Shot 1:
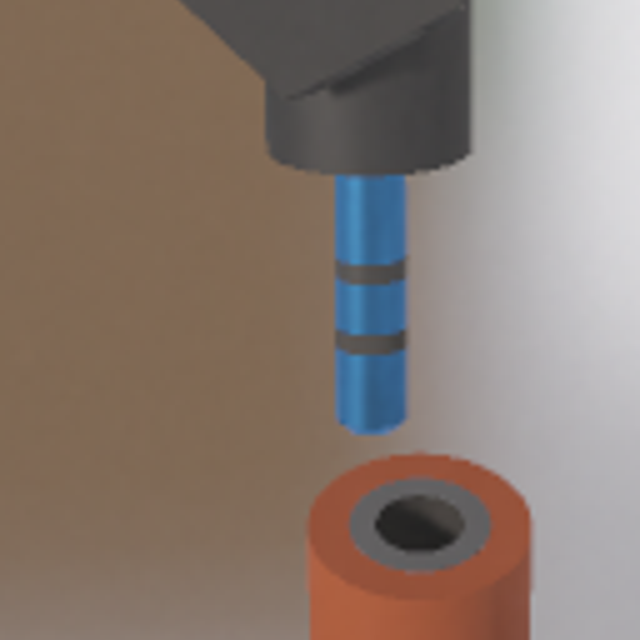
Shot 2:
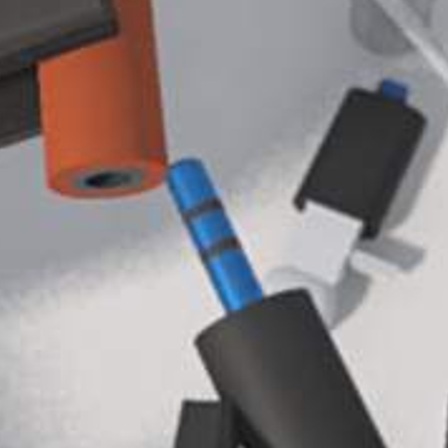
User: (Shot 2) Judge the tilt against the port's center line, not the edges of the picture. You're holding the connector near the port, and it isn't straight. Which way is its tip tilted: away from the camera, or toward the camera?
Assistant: away

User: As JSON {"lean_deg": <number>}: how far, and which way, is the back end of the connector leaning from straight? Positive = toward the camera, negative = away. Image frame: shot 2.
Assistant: {"lean_deg": 3}

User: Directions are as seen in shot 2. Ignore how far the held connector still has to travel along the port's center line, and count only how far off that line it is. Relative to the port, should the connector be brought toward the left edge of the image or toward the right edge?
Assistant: It should be brought toward the left edge.

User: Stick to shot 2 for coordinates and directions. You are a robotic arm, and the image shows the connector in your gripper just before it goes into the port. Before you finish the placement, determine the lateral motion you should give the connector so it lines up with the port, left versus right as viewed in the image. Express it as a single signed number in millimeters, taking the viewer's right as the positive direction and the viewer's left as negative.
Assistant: -6.2 mm

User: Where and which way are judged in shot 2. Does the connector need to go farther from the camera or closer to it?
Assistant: Farther from the camera, by 3.5 mm.

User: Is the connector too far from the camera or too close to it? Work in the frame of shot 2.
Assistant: Too close to the camera, by 3.5 mm.

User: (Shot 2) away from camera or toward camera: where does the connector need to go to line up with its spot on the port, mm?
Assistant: away from camera, 3.5 mm

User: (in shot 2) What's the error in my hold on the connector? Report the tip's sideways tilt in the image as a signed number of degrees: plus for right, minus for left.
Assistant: -17°

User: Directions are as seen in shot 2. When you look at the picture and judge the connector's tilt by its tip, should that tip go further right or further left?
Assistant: The tip should go further right.

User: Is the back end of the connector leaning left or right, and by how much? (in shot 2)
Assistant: Right, 17°
